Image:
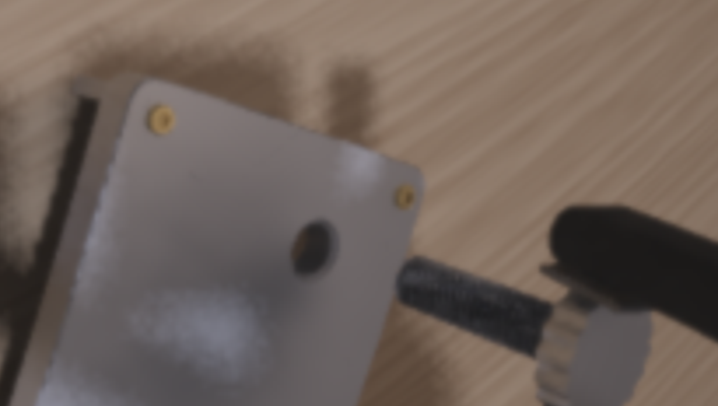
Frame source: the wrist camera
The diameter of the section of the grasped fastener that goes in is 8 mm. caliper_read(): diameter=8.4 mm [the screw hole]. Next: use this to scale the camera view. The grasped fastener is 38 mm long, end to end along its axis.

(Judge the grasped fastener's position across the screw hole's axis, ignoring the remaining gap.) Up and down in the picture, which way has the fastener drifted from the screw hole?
Up
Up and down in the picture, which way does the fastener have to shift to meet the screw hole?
Down
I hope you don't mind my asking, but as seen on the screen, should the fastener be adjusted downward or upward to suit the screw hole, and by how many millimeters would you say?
Downward, 1.1 mm
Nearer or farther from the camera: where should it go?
nearer
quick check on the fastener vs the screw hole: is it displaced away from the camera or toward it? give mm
away from the camera, 3.2 mm
